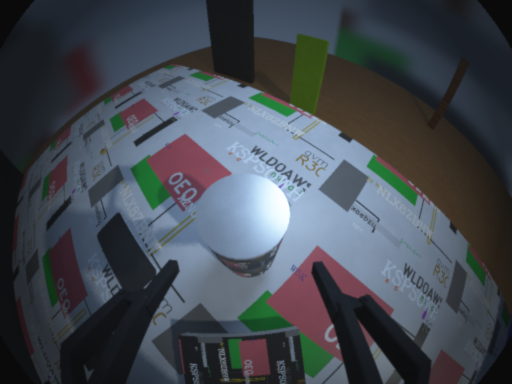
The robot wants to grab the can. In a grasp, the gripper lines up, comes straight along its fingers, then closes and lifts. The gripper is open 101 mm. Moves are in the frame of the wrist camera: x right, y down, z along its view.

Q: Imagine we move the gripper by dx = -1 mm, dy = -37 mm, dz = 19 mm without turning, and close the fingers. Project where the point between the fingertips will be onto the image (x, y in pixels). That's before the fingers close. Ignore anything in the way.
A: (243, 217)

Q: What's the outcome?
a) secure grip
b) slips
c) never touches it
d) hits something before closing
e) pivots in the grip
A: a
